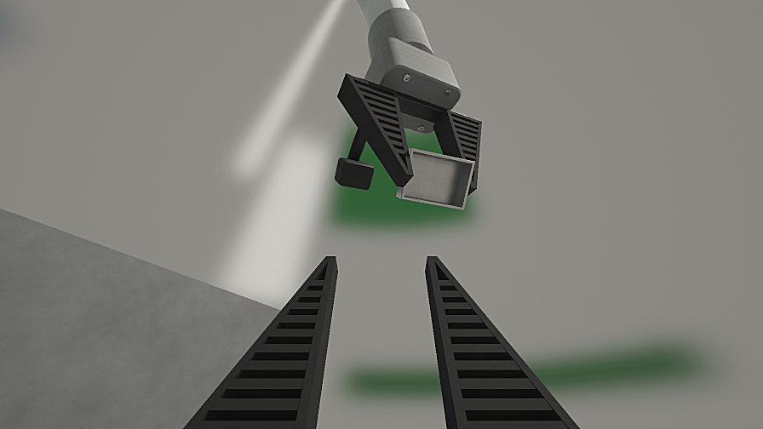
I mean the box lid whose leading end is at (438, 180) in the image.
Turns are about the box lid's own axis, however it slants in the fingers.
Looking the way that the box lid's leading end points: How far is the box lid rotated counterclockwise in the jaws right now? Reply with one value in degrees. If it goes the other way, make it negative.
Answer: 0
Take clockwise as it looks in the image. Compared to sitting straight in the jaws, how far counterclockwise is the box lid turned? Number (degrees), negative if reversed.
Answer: 0
